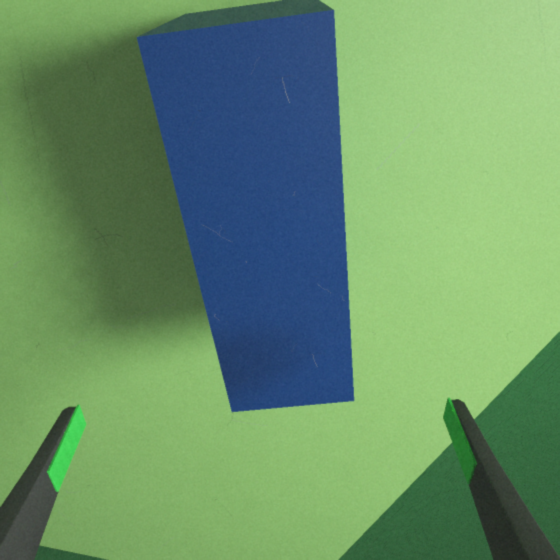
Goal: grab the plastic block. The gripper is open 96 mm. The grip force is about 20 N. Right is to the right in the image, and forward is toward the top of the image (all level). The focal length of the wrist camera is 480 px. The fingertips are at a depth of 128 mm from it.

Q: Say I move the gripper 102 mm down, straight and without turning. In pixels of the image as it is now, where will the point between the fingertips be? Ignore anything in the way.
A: (268, 234)

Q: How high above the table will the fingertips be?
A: 11 mm

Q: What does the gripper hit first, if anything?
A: Nothing
